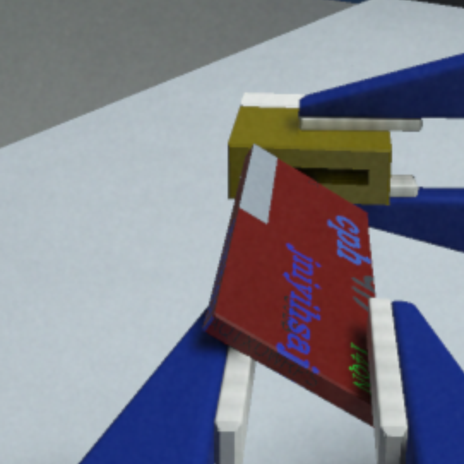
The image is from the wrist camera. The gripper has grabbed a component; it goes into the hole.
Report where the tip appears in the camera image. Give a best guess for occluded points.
(306, 184)
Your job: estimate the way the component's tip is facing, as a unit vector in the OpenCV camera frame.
[0.01, -0.29, 0.96]
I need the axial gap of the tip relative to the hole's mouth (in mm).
16.3
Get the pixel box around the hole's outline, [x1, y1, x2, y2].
[249, 165, 369, 185]
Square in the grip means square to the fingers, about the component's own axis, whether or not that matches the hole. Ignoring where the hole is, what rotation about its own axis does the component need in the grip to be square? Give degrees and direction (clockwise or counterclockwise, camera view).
32° counterclockwise
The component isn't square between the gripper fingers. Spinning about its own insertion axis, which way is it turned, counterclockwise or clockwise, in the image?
clockwise
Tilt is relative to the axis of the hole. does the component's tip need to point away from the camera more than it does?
no
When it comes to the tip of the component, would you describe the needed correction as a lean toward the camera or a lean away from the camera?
Toward
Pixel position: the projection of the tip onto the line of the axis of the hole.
(304, 225)
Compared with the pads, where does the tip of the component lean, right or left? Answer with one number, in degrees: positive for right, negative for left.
0
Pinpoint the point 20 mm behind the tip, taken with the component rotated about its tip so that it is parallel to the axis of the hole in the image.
(299, 261)
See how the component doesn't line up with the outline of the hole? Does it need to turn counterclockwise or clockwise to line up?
counterclockwise
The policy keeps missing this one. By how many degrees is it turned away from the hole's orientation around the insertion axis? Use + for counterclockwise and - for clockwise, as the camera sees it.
-32°
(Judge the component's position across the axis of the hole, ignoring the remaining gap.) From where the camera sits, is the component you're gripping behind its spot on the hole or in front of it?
In front
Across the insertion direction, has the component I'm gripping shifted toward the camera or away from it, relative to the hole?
It has shifted toward the camera.
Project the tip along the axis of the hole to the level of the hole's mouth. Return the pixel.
(311, 138)
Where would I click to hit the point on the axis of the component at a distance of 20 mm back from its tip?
(302, 257)
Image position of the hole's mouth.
(308, 175)
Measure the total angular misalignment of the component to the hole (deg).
2
